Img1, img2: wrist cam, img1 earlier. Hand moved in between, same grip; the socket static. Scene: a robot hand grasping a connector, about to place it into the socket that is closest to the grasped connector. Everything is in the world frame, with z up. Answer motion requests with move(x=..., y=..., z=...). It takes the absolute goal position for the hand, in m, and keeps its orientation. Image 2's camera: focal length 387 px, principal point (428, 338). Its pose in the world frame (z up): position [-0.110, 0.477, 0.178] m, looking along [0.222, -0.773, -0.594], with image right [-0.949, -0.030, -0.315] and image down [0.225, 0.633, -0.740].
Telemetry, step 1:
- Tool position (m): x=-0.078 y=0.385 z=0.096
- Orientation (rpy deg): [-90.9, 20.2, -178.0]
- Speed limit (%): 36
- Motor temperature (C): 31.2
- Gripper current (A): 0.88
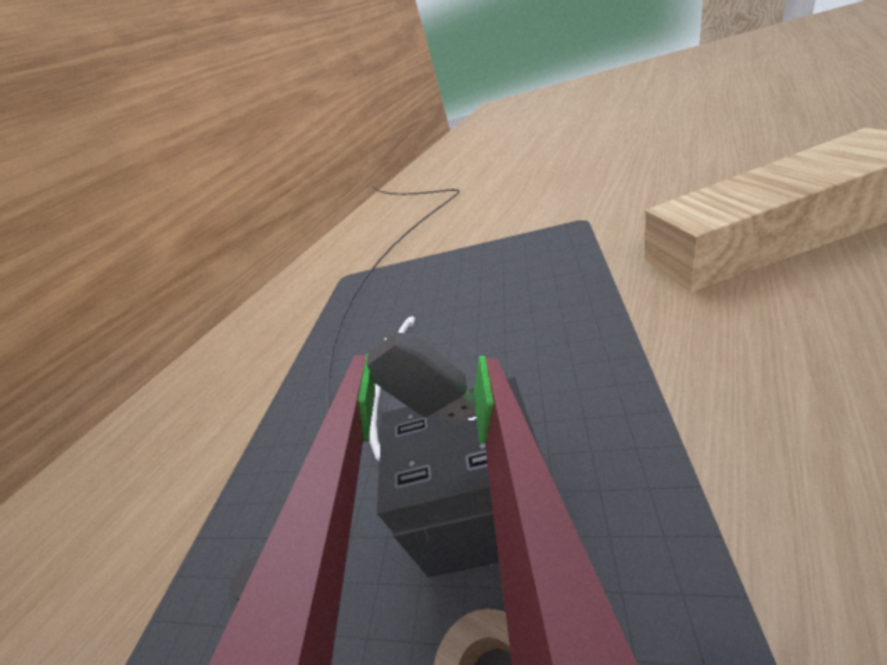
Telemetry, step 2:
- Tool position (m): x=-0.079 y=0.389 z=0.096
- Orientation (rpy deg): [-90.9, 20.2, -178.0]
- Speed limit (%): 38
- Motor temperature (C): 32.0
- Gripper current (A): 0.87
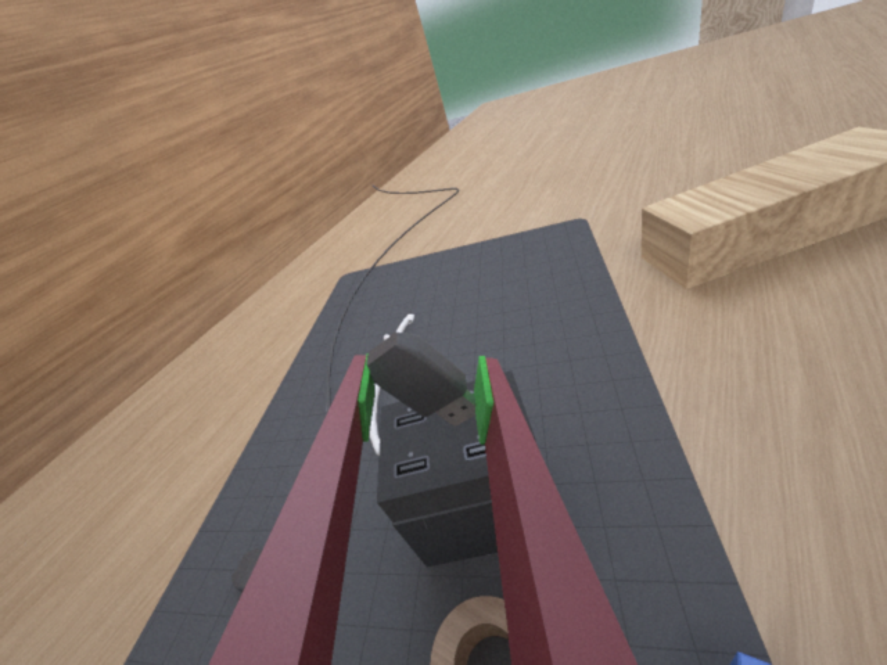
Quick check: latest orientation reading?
[-90.9, 20.2, -178.0]

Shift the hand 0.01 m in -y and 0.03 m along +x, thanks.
move(x=-0.049, y=0.379, z=0.096)

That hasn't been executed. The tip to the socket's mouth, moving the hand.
move(x=-0.079, y=0.389, z=0.076)
